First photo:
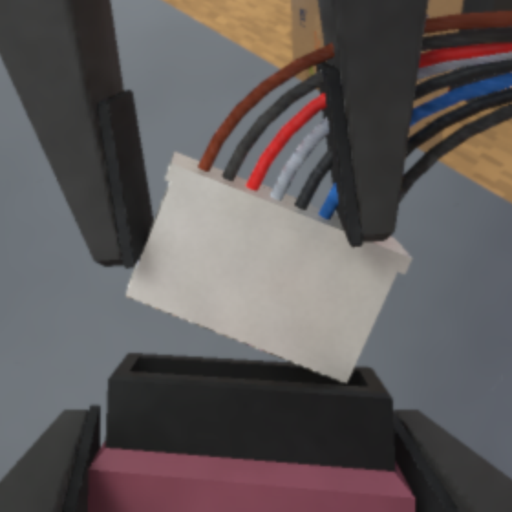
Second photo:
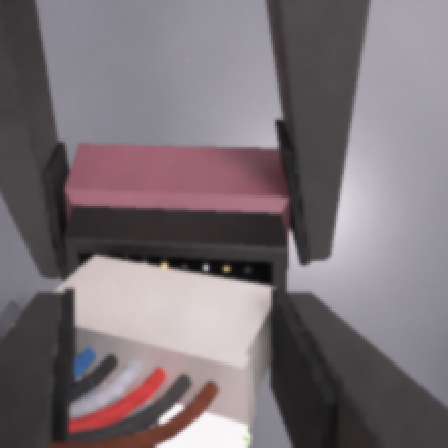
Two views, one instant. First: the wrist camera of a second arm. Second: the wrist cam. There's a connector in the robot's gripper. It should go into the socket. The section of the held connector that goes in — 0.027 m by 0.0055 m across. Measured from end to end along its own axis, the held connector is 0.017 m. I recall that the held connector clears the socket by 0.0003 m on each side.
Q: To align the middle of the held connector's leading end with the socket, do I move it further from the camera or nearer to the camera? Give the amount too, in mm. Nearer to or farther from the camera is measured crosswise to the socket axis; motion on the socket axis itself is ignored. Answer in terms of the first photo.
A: 2.4 mm further
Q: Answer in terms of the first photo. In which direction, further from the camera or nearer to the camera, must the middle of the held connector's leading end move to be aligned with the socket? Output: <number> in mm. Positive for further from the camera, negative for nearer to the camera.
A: 2.4
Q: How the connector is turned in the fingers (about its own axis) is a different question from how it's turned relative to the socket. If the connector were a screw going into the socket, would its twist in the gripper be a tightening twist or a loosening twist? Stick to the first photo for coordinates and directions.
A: It would be a loosening twist of 7 degrees.
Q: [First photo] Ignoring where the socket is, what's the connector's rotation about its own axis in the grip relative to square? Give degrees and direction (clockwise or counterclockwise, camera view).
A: 7° counterclockwise
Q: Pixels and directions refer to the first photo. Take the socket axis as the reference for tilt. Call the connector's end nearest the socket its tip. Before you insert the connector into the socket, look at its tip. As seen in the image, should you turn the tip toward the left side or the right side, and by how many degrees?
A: The right side, 22 degrees
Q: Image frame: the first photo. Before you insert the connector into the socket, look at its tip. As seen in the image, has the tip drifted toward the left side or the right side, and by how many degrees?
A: The left side, 22 degrees
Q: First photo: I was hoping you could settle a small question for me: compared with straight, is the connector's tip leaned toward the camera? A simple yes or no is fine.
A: No
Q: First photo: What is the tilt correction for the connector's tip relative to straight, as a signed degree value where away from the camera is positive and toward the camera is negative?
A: -15°
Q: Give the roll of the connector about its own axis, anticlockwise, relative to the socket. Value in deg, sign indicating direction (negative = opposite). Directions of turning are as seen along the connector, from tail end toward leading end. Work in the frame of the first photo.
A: 8
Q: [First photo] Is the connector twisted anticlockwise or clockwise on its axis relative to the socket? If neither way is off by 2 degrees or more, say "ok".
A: Anticlockwise
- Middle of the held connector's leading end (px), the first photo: (234, 328)
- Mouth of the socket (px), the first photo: (246, 370)
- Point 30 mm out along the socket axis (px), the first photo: (246, 123)
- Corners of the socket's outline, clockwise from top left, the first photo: (138, 356), (359, 370), (369, 387), (129, 371)
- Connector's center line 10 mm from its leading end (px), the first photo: (266, 253)
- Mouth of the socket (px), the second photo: (174, 273)
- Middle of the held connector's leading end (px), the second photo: (183, 289)
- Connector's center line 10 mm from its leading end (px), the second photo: (150, 330)
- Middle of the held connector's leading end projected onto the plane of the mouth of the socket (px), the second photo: (183, 260)
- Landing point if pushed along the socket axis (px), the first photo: (233, 376)
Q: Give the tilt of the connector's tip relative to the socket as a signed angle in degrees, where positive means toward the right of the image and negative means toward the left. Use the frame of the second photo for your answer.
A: +23°
